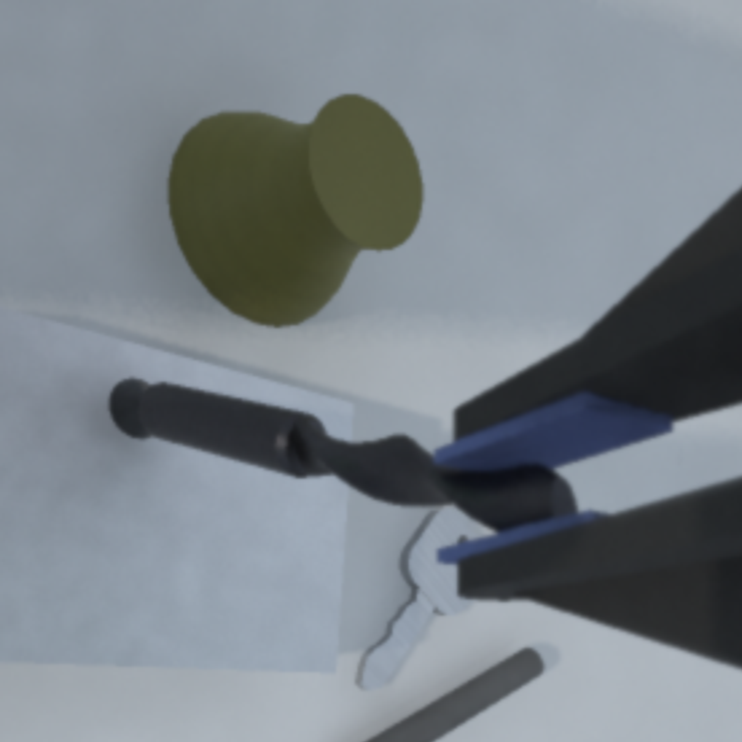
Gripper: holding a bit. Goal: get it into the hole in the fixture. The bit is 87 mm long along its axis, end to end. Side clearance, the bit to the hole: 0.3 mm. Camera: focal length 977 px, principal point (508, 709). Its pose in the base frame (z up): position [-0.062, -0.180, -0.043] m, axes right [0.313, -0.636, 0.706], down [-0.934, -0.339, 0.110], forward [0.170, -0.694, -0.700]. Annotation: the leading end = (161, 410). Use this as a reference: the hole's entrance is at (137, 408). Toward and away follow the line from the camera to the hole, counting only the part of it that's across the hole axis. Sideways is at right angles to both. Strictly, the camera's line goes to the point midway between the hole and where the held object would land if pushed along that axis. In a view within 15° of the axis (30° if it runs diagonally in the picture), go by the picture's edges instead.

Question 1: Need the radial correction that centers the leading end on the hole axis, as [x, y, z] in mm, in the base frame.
[-0.1, 1.8, 0.0]

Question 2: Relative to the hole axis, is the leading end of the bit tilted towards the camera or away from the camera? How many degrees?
1 degree towards

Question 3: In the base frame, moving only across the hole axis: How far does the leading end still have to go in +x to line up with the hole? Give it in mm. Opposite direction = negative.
-0.1

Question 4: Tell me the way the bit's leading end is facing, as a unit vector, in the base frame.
[0.16, 0.17, -0.97]

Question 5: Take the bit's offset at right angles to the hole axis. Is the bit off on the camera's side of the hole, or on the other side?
the other side

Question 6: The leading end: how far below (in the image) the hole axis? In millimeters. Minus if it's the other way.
1.1

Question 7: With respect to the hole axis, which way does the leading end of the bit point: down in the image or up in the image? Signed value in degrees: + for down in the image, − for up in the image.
-13

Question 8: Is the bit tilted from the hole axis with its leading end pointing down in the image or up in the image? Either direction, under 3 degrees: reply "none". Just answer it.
up
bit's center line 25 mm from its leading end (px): (249, 432)
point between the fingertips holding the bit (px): (477, 513)
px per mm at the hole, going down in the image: 6.3
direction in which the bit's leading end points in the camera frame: [-0.74, -0.31, 0.59]
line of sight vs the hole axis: 26 degrees
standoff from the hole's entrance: 5.4 mm
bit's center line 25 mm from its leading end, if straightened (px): (238, 393)
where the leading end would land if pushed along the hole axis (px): (147, 413)
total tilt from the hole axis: 13 degrees
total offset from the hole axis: 1.8 mm
